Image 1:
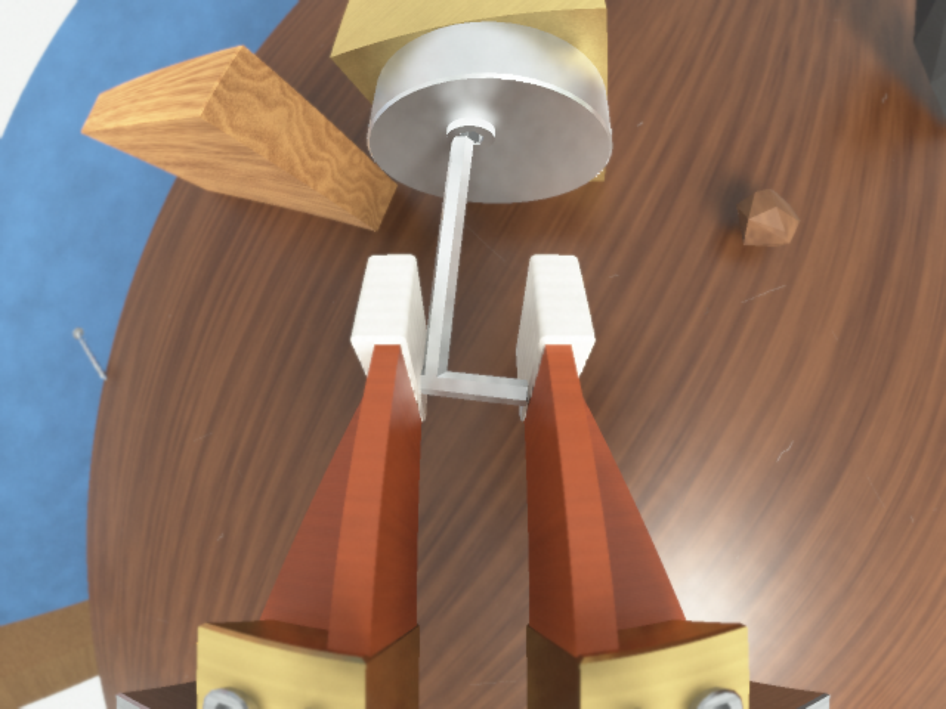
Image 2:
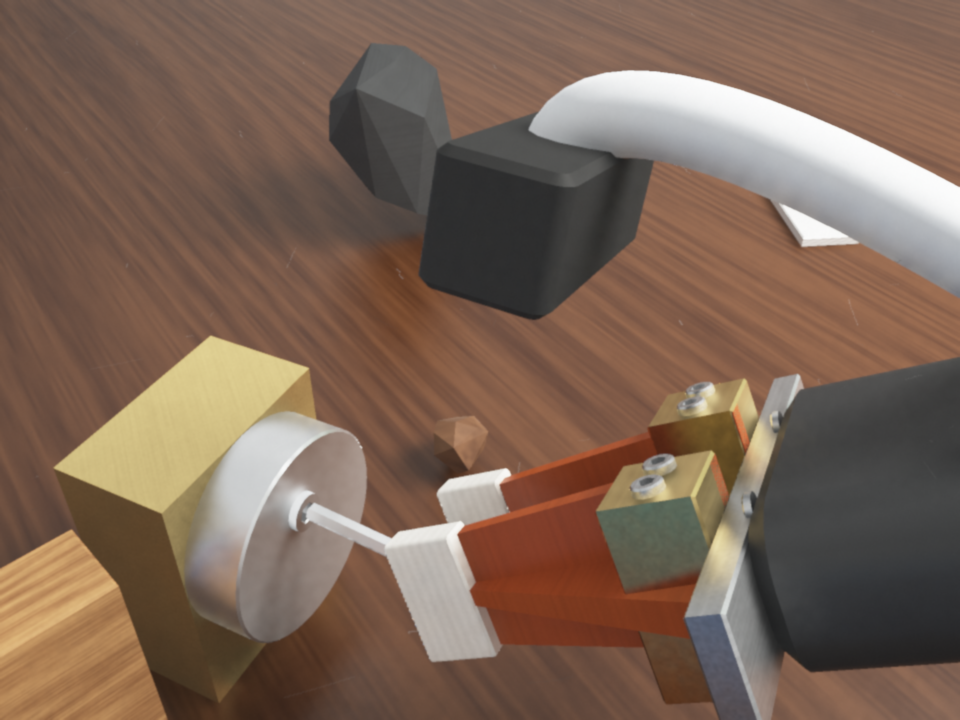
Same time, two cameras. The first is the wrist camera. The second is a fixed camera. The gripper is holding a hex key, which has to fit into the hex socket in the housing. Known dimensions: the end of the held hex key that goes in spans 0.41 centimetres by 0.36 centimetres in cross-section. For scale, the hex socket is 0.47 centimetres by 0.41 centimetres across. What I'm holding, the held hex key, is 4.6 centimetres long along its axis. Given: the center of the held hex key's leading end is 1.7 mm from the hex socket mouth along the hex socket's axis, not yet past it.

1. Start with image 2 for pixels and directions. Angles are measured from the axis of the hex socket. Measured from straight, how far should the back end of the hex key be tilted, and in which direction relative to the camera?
2°, away from the camera
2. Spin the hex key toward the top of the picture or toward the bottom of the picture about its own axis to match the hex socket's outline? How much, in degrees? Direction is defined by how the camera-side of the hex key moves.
down, 4°
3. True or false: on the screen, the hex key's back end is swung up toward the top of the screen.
False
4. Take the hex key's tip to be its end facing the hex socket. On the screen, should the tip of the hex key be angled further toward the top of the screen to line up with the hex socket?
No
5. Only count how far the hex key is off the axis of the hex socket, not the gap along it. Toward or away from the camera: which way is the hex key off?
Toward the camera
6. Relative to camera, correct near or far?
Far
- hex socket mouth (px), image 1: (470, 138)
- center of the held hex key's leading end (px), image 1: (462, 140)
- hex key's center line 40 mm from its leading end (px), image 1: (435, 358)
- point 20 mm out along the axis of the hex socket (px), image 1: (465, 234)
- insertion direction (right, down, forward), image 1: [0.04, -1.00, 0.05]
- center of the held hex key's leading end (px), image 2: (311, 511)
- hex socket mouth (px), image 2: (307, 512)
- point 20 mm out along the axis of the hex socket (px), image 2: (385, 543)
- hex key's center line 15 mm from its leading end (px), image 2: (366, 537)
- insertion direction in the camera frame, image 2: [-0.90, -0.27, 0.35]
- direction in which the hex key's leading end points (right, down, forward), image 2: [-0.86, -0.31, 0.40]
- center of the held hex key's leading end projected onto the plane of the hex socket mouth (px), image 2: (304, 508)
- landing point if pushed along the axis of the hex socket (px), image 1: (463, 133)
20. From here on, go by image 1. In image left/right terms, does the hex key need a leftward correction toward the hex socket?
No
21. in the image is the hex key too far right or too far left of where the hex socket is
too far left
